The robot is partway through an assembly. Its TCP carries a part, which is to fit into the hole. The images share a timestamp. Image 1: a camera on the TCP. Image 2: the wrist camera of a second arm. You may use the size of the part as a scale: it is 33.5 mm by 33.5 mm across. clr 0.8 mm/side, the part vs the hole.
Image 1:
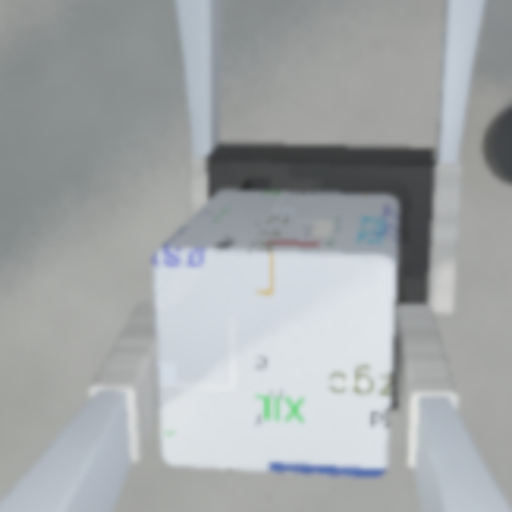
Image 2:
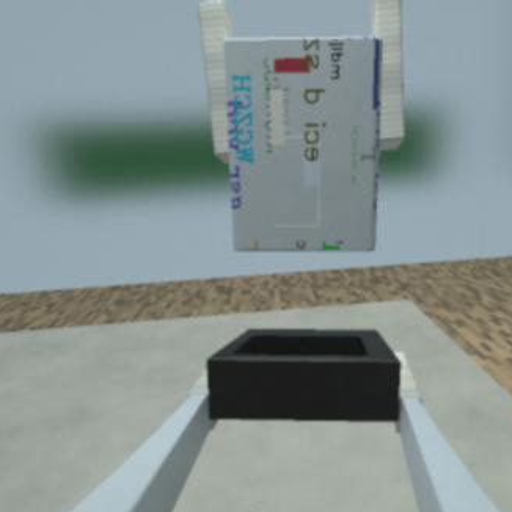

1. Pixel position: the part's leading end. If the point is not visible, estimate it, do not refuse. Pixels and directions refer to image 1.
[304, 282]

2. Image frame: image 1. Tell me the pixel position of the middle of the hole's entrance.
[323, 260]

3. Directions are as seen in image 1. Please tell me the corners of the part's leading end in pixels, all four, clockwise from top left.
[215, 192], [396, 197], [389, 368], [219, 360]

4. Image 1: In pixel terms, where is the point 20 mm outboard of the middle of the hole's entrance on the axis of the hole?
[314, 292]

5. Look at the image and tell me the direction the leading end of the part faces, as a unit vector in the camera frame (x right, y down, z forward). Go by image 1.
[0.11, -0.32, 0.94]

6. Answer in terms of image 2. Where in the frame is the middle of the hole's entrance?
[303, 344]

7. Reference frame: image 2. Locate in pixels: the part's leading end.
[307, 249]

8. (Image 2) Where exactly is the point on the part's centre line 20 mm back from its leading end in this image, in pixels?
[307, 168]

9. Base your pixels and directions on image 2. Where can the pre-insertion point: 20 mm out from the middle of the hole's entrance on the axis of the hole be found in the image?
[303, 273]

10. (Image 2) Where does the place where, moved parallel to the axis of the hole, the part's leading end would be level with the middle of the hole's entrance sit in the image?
[307, 346]

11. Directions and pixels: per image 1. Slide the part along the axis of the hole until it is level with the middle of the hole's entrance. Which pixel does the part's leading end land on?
[317, 240]

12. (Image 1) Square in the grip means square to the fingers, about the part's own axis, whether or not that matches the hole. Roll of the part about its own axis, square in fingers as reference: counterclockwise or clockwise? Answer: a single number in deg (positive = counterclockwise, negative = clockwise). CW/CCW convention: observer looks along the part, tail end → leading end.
0

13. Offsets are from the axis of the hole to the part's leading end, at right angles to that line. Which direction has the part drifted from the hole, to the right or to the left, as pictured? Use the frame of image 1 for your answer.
It has drifted to the left.

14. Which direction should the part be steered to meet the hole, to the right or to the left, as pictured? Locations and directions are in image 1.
It should be steered to the right.

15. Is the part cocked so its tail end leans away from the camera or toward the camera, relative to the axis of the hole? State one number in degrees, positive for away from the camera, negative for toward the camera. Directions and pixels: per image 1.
-3

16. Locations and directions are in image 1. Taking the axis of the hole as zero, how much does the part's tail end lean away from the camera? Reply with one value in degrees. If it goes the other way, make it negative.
-3

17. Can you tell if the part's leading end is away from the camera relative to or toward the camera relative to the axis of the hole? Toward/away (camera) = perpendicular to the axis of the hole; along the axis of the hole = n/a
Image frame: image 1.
Toward

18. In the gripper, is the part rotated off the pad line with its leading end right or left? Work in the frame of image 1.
Right
